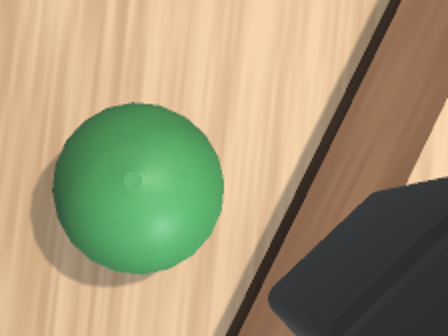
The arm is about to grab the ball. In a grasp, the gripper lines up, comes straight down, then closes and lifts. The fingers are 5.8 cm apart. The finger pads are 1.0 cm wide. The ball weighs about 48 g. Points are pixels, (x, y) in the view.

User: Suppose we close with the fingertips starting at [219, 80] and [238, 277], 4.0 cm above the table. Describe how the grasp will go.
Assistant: It slips out as the fingers close.
